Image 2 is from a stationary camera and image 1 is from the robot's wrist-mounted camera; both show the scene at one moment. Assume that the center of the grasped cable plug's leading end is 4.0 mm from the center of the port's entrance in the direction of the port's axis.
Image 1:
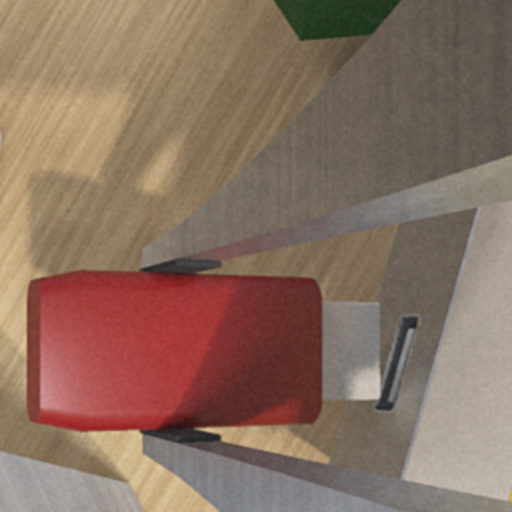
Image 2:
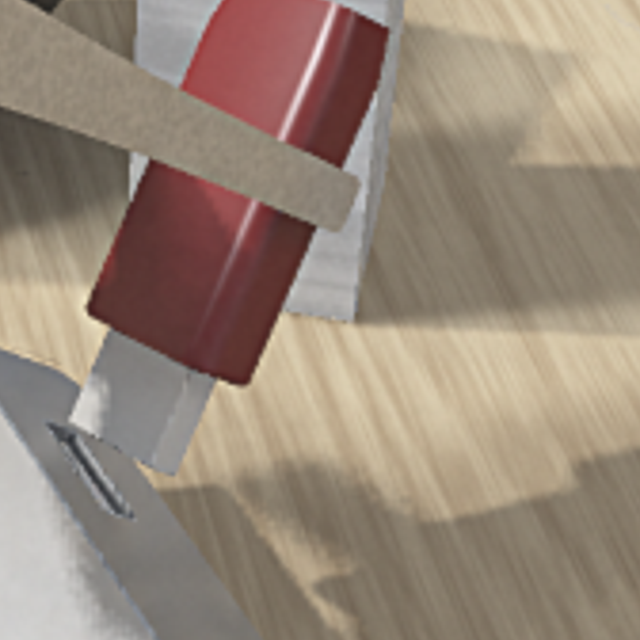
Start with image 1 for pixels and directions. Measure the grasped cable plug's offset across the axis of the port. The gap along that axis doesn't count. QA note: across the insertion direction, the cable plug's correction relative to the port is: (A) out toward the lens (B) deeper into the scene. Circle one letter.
A
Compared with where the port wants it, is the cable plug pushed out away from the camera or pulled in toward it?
Pushed out
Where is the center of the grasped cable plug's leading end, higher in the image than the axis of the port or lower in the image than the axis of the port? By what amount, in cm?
0.0 cm
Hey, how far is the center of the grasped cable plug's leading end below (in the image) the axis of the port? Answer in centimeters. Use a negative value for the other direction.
0.0
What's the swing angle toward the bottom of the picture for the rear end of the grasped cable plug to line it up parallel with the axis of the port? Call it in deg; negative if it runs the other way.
-18
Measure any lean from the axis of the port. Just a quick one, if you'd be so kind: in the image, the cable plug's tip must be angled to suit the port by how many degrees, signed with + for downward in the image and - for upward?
+18°
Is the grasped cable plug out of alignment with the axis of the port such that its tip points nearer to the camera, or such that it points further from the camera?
further
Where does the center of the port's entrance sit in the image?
(396, 363)
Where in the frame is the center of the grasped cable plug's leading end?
(372, 350)
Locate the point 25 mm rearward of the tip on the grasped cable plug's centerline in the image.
(224, 350)
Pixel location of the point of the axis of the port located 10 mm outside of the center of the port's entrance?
(343, 341)
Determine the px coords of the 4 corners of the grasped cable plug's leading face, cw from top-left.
(364, 303), (380, 302), (380, 399), (364, 398)
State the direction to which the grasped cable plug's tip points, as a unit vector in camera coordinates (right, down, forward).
[0.93, 0.00, 0.36]
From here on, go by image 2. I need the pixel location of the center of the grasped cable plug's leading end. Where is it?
(120, 449)
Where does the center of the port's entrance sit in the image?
(89, 470)
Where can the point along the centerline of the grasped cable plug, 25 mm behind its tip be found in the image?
(212, 237)
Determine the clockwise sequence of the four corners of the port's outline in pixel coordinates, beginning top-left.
(44, 421), (74, 432), (136, 520), (105, 510)
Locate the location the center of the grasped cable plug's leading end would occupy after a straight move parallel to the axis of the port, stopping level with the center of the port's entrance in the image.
(100, 476)
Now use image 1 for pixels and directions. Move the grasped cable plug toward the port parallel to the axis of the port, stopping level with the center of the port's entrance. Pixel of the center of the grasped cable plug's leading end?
(393, 359)
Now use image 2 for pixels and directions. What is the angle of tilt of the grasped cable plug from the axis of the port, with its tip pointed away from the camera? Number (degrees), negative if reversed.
-13
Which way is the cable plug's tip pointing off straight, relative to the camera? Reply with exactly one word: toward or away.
toward
